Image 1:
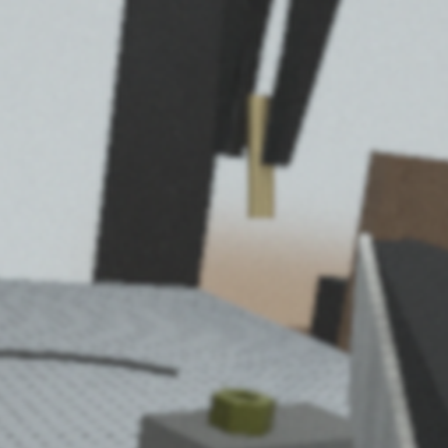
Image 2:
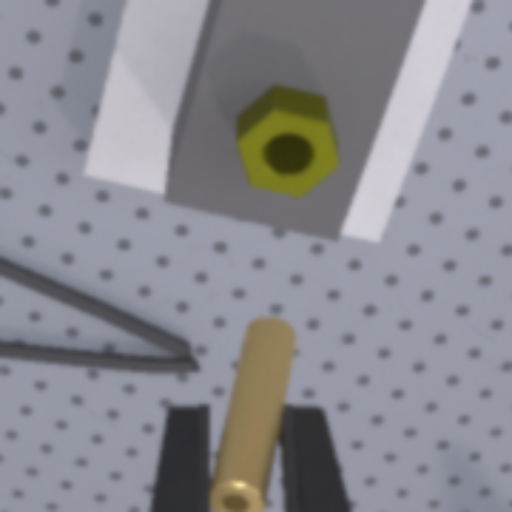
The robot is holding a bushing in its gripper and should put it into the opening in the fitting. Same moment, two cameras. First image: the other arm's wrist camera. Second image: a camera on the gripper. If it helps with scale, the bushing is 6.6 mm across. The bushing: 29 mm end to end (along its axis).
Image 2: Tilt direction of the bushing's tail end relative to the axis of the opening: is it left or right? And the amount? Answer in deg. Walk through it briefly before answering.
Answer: Tip at (270, 336)
20 mm back along its center line: (247, 449)
If it were straight, that would be at (270, 445)
The difference has a component of 23.6 px left
At about 8.68 px/mm, that's 23.6 / 8.68 = 2.7 mm
Its tail end leans asin(2.7 / 20) = 8° that way, so its tip points right
So: Left, 8°
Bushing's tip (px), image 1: (260, 217)
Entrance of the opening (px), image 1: (244, 395)
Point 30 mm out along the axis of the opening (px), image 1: (262, 274)
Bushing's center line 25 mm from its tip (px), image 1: (261, 110)
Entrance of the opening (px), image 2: (288, 156)
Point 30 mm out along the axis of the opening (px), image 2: (291, 273)
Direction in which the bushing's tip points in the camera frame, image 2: [0.19, -0.48, 0.85]
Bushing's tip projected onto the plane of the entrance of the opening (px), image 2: (270, 156)
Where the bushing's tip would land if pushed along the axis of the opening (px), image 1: (234, 392)
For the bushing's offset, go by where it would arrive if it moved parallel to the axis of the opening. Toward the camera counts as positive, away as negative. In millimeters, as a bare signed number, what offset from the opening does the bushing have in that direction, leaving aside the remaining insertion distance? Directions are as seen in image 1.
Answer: -1.5
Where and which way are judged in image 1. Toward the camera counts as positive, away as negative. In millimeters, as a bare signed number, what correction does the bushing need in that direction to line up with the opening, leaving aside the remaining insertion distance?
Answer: 1.5
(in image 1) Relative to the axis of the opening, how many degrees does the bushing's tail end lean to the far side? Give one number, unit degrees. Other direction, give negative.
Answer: 2
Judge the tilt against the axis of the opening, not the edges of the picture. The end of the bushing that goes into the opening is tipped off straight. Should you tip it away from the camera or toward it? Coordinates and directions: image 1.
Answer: away
